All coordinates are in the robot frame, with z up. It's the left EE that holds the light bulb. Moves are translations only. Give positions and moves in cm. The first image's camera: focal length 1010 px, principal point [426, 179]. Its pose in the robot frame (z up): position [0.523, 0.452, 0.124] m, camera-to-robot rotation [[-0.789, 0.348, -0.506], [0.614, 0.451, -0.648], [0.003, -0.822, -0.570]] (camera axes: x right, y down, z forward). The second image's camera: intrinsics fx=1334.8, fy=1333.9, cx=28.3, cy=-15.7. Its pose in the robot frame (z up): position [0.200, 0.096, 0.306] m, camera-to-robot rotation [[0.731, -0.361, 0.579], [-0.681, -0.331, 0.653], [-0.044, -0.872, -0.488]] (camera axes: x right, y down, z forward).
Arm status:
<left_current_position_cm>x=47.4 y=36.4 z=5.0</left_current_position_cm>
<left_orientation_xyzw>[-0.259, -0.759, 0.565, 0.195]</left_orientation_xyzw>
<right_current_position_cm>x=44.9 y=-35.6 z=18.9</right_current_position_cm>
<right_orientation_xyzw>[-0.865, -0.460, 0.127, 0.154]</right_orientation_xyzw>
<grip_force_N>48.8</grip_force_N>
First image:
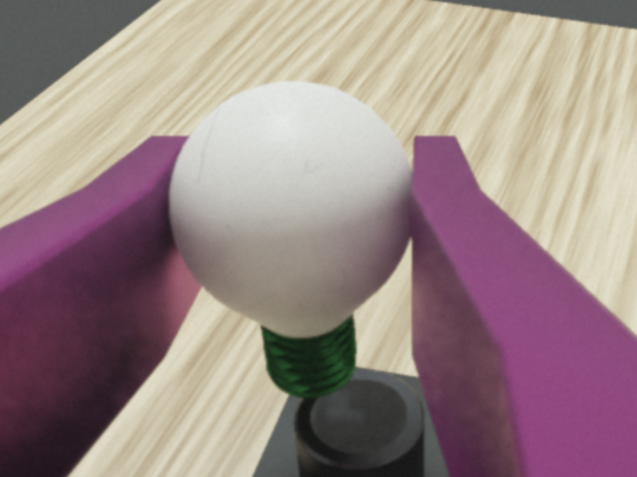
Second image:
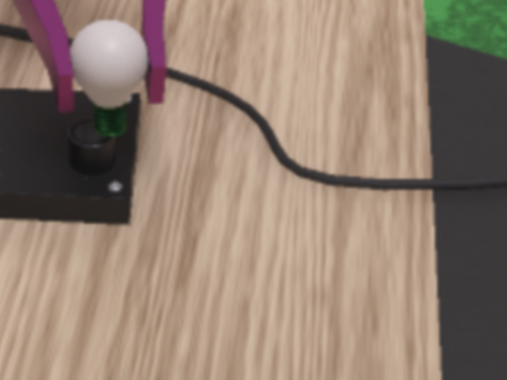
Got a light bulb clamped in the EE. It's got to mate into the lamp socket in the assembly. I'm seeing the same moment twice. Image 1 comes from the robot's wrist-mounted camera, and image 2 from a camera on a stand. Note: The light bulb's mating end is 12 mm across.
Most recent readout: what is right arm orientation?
[-0.865, -0.460, 0.127, 0.154]
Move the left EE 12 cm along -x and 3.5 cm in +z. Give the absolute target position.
x=35.4 y=36.4 z=8.5
